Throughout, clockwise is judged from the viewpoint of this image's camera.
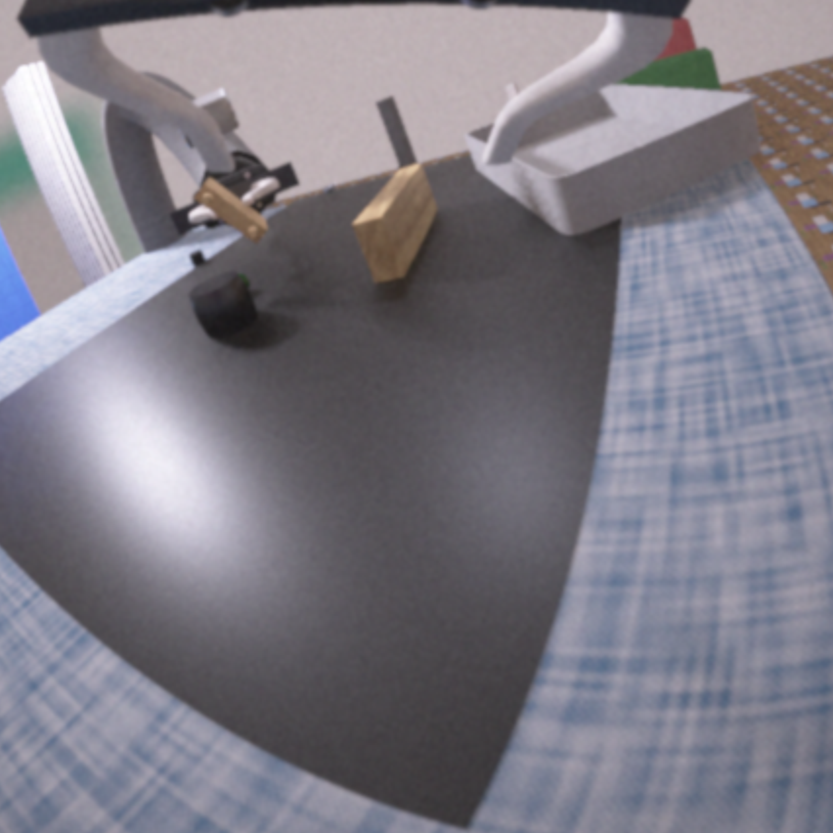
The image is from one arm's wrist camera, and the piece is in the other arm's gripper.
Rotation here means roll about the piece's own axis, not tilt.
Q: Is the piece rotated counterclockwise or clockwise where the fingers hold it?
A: Counterclockwise
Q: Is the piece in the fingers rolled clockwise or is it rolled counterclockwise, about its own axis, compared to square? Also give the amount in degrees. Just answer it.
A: Counterclockwise, 30°
